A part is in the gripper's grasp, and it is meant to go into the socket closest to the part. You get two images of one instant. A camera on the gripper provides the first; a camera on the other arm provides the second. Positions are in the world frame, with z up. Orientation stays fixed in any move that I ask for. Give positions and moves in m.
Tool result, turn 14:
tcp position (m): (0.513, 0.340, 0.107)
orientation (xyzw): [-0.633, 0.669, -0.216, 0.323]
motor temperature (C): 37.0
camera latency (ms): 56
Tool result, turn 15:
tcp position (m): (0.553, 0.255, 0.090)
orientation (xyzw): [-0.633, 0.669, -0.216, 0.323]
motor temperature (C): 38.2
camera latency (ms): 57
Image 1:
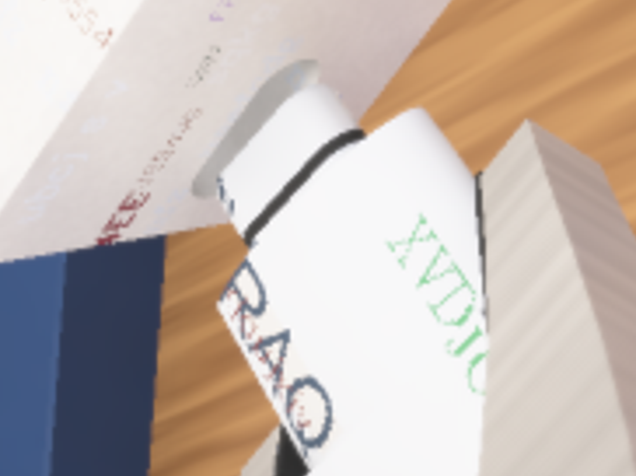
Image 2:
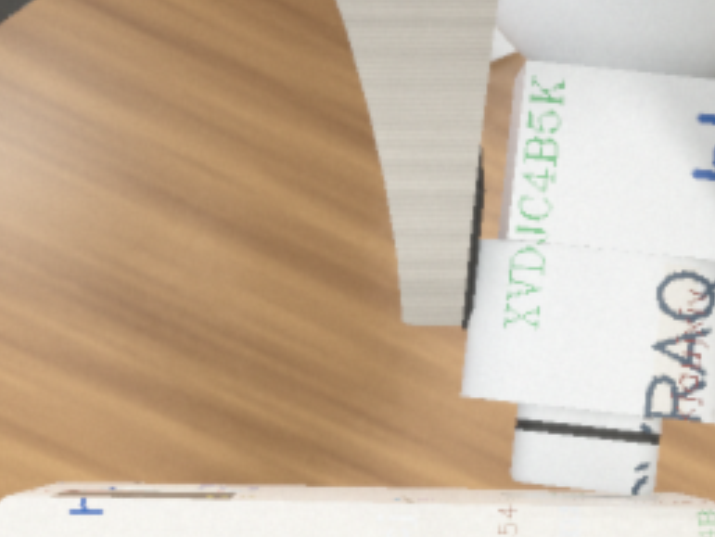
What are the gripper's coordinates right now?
(0.553, 0.255, 0.090)
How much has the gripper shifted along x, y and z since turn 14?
(0.040, -0.085, -0.017)
